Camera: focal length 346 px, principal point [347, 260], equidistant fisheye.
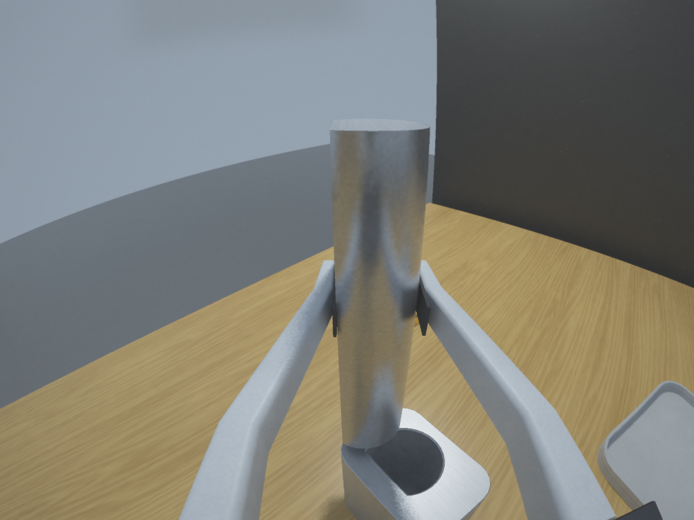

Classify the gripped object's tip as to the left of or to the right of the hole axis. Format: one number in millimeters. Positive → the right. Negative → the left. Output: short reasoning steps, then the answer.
Tip at [363, 418], hole at [404, 460]
Gap along the axis ≈ 4.1 mm
Pushed straight in, it lands at [363, 422]
Its miss has a component of 43.8 px to the left
Scale that way ≈ 2.14 px/mm
Offset = 43.8 / 2.14 = 20.5 mm
So: -20.5
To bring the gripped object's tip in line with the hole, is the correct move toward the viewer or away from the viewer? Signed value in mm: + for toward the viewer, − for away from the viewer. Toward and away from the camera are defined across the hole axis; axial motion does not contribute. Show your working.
Tip at [363, 418], hole at [404, 460]
Gap along the axis ≈ 4.1 mm
Pushed straight in, it lands at [363, 422]
Its miss has a component of 34.4 px away from the viewer
Scale that way ≈ 1.73 px/mm
Offset = 34.4 / 1.73 = 19.9 mm
So: 19.9
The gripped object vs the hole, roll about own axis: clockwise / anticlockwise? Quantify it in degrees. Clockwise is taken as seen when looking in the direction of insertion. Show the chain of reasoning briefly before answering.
Across its tip, its midline runs from [335, 418] to [392, 417]
Matched to the hole, that would run from [339, 431] to [386, 404]
So it's rolled about 35° clockwise
So: 35° clockwise
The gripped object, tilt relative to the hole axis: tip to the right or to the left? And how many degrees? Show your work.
Tip at [363, 418]
50 mm back along its center line: [365, 342]
If it were straight, that would be at [364, 341]
The difference has a component of 1.2 px to the right
At about 2.6 px/mm, that's 1.2 / 2.6 = 0.5 mm
Its top leans asin(0.5 / 50) = 1° that way, so its tip points to the left
So: 1° left
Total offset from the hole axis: 28.5 mm
